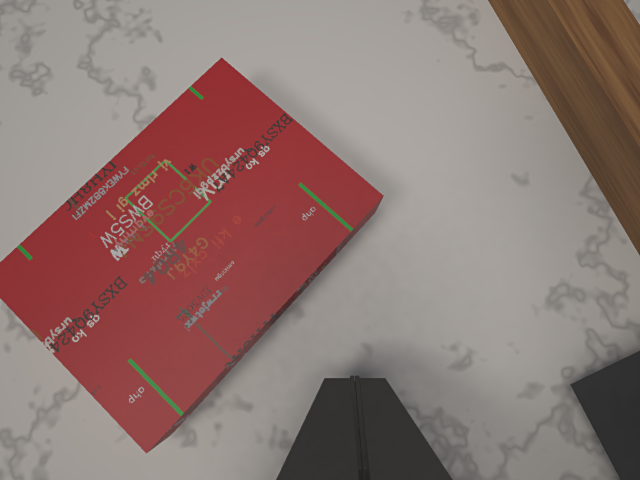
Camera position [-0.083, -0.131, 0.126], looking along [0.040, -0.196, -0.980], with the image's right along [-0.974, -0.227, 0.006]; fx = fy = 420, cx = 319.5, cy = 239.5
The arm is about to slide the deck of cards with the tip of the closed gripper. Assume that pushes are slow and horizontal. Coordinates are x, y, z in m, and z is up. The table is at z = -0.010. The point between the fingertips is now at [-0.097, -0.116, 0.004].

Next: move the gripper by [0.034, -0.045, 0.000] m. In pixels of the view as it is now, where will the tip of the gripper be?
[275, 209]

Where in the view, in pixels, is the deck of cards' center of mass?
[196, 242]

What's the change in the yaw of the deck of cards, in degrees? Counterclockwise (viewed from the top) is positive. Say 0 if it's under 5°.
27
